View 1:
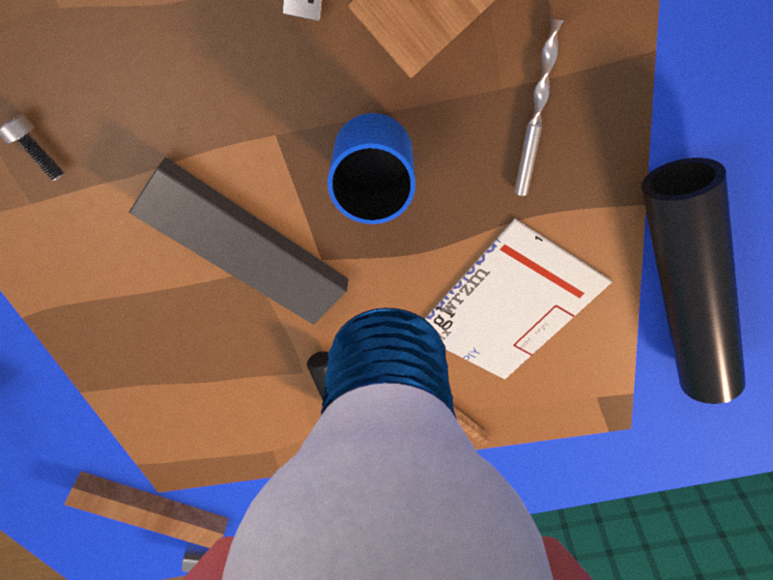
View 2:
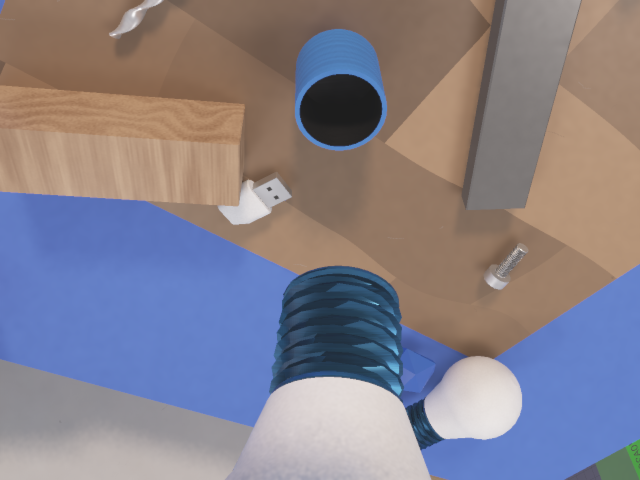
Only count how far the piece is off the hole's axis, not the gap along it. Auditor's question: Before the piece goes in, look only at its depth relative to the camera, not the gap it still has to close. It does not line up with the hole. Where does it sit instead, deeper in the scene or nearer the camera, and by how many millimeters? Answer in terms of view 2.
Nearer the camera, 4.2 mm

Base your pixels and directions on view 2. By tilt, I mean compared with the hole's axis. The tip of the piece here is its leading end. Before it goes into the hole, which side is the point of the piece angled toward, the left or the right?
It's angled toward the right.

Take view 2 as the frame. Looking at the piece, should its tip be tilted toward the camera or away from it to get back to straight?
away

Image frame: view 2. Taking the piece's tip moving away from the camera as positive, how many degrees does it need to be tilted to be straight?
3.9°

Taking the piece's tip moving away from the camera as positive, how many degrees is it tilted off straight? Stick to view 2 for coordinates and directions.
-3.9°

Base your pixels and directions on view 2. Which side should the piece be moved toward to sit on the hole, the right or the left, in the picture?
right

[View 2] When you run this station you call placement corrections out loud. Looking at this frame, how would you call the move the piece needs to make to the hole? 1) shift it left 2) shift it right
2
